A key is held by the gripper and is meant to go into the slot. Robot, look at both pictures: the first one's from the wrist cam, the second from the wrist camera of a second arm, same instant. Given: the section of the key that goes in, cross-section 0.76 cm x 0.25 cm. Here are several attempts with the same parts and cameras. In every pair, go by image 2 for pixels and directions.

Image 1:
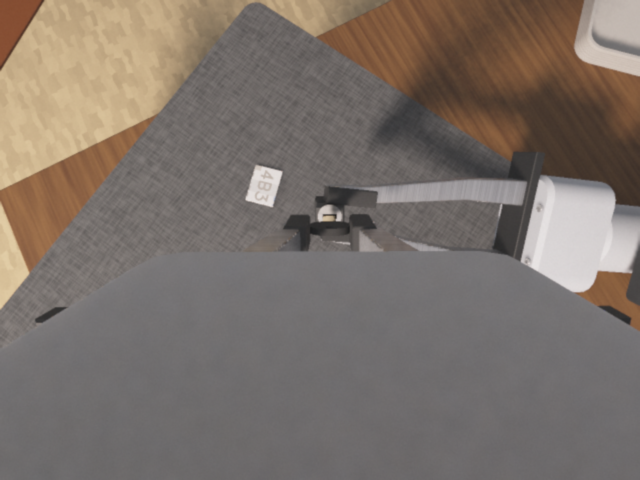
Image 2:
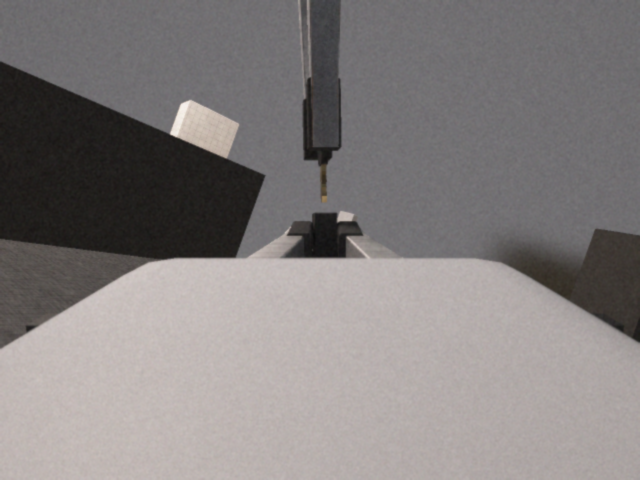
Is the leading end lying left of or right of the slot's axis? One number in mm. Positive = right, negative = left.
0.0

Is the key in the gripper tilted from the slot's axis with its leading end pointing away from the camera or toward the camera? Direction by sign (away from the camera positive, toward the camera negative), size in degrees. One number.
0

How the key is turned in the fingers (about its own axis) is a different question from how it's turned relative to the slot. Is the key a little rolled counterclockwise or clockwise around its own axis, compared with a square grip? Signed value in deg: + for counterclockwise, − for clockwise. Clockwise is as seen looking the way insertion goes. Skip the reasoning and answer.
0

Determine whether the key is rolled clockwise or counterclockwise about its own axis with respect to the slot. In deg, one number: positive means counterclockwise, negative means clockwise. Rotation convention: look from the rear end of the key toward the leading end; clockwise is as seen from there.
0

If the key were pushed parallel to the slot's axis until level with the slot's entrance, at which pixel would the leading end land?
(324, 212)

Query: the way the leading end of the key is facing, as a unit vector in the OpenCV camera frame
[0.02, 1.00, 0.05]

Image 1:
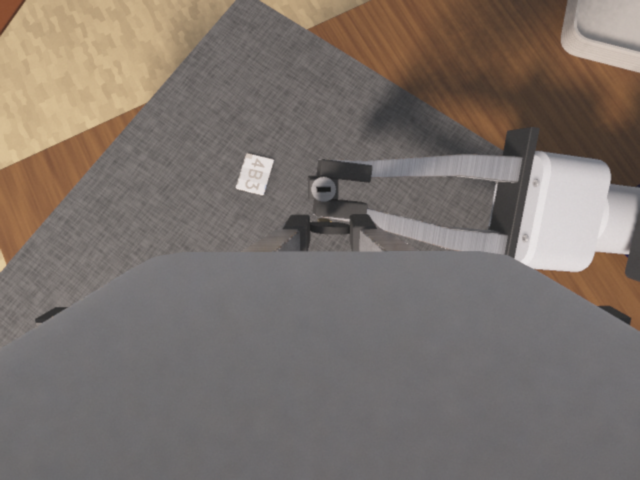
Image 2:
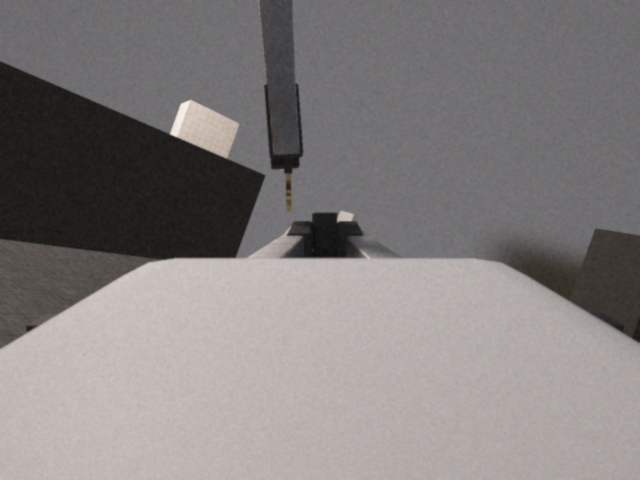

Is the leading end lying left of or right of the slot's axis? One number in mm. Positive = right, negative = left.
-17.2

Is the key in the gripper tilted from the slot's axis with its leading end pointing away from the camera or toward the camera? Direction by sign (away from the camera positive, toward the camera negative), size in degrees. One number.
6

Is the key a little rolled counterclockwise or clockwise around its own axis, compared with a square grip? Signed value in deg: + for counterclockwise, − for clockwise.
-4

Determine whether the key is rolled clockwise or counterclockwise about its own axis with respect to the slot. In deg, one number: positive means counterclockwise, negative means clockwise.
-4

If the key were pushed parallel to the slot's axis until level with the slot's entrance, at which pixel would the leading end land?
(289, 213)

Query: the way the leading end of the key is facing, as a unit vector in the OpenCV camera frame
[0.01, 0.99, 0.14]

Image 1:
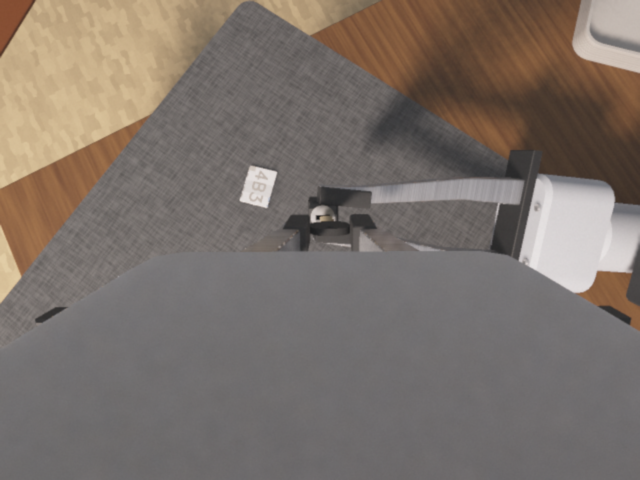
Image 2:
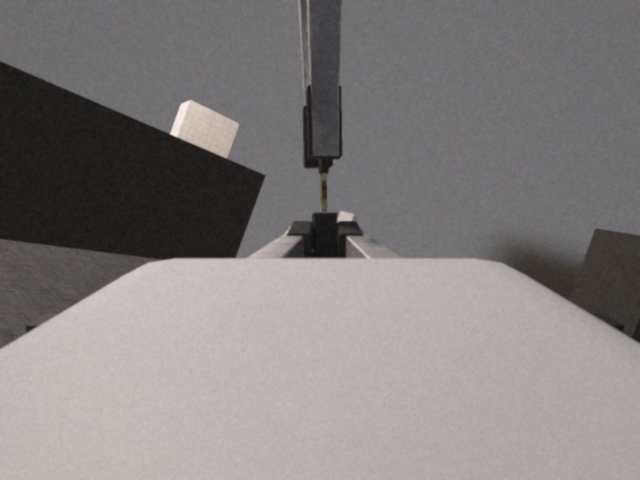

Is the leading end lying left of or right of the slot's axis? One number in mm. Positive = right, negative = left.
0.0

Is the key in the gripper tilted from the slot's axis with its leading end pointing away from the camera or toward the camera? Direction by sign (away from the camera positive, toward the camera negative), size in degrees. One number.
4

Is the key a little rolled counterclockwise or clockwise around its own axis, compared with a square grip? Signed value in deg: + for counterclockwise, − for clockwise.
0

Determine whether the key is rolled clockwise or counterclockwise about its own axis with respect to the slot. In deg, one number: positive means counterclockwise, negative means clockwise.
0

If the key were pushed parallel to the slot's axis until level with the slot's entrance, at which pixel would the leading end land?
(324, 212)

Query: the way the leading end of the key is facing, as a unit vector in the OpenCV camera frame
[0.01, 0.99, 0.11]

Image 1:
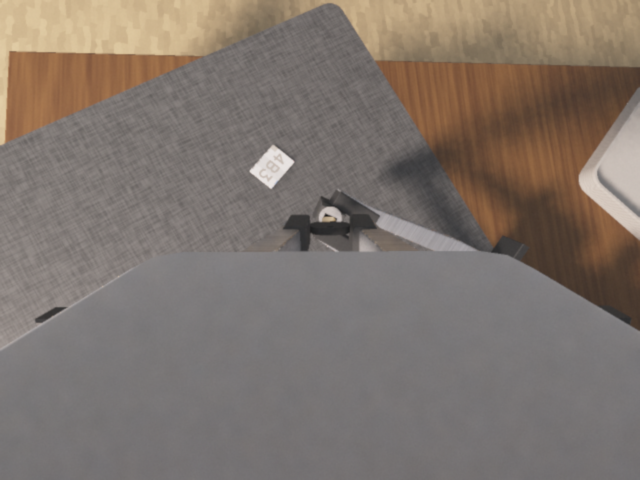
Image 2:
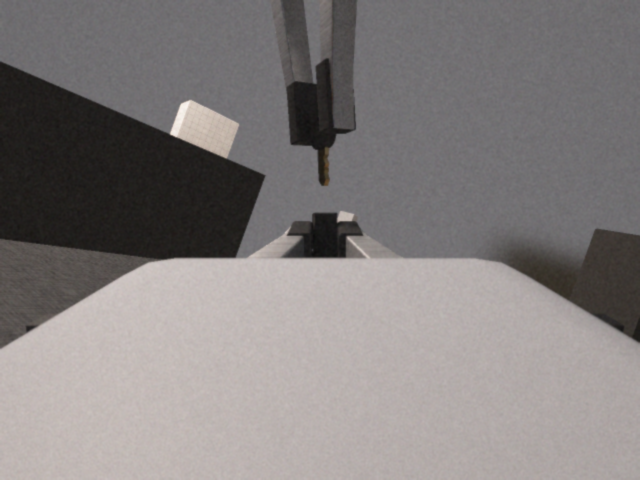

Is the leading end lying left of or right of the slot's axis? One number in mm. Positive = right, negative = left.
0.6

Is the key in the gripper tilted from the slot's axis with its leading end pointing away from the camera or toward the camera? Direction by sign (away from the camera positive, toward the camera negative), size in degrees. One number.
0

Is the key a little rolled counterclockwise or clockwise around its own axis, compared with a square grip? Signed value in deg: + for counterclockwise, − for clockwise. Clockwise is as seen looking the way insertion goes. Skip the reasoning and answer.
0

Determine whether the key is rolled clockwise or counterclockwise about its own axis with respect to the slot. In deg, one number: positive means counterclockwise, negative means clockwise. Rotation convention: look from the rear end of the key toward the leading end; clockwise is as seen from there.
25

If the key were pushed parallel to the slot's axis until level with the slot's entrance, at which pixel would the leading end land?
(325, 212)

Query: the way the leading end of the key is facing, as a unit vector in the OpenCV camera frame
[0.04, 1.00, 0.05]

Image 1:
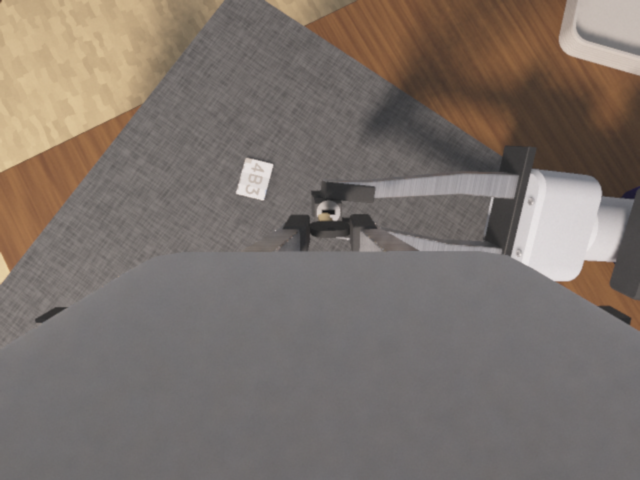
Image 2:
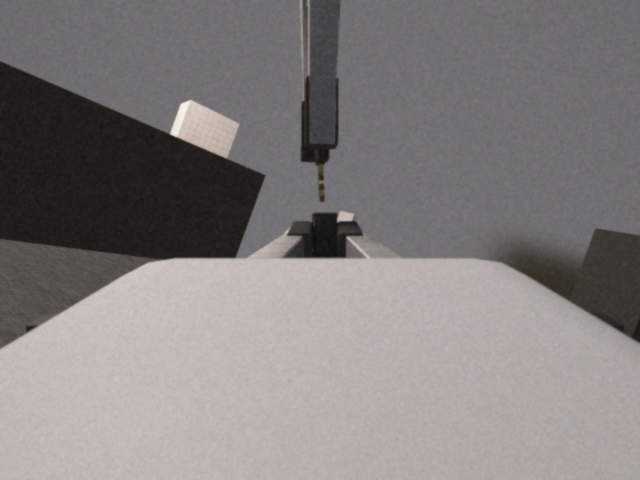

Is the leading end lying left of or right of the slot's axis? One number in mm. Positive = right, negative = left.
-1.0

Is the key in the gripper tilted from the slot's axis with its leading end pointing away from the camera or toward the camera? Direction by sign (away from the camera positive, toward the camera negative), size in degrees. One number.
3

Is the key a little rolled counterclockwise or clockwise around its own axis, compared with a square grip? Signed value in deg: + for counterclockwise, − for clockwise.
0

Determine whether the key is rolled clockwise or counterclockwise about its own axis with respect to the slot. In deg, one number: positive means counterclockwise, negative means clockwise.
0

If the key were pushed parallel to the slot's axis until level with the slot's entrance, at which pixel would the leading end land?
(322, 212)

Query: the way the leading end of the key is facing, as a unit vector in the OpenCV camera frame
[0.05, 0.99, 0.11]
